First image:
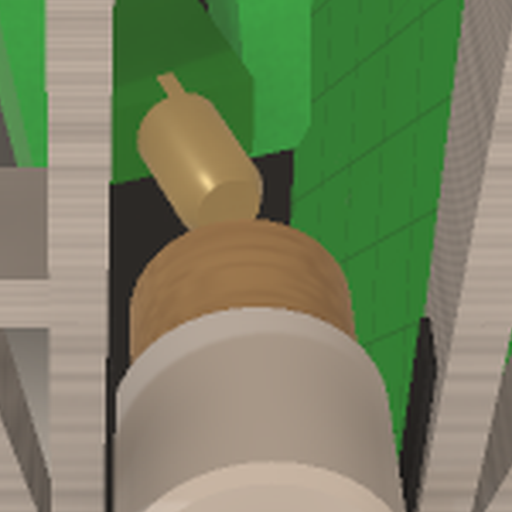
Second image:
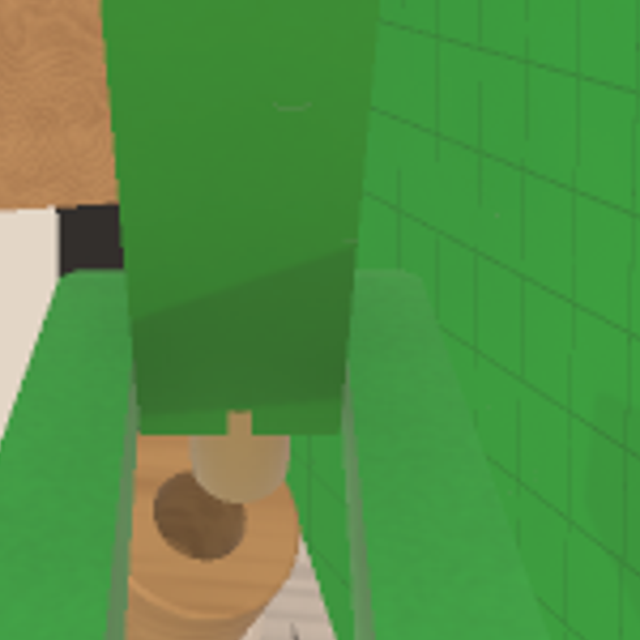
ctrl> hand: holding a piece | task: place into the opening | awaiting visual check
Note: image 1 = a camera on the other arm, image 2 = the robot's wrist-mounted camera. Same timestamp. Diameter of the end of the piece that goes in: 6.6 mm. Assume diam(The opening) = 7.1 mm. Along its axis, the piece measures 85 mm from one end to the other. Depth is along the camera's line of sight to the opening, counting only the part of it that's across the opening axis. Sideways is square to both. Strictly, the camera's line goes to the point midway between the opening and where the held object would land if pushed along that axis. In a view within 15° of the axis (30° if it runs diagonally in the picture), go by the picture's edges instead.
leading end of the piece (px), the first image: (228, 210)
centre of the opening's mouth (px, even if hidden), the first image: (239, 311)
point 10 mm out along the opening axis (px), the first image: (233, 233)
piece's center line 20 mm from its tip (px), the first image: (140, 75)
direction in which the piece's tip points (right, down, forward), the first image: [0.30, 0.70, -0.65]
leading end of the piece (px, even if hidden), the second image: (240, 469)
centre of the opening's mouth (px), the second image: (200, 515)
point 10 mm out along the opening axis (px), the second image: (242, 451)
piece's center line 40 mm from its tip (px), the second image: (240, 105)
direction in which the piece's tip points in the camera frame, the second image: [0.00, 0.59, 0.80]
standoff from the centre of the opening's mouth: 10.4 mm
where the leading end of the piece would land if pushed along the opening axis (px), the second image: (196, 536)
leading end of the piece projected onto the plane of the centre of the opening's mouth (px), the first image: (235, 291)
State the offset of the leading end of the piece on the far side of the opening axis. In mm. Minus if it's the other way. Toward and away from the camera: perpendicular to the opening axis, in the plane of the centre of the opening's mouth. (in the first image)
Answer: -1.7
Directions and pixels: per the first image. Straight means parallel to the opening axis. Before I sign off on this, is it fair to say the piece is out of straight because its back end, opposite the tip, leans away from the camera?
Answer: No
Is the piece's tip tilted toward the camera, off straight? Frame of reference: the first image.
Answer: No.
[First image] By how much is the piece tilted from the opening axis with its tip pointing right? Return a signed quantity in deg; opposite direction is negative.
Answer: 18
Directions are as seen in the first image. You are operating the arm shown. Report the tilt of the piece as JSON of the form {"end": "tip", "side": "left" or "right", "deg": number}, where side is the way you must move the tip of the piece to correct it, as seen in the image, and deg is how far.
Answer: {"end": "tip", "side": "left", "deg": 18}
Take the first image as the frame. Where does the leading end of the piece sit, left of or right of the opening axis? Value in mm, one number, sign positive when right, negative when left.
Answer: -0.2
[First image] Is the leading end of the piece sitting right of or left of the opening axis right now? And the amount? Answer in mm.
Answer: left, 0.2 mm
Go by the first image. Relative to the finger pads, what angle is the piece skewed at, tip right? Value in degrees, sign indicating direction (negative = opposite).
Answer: 0
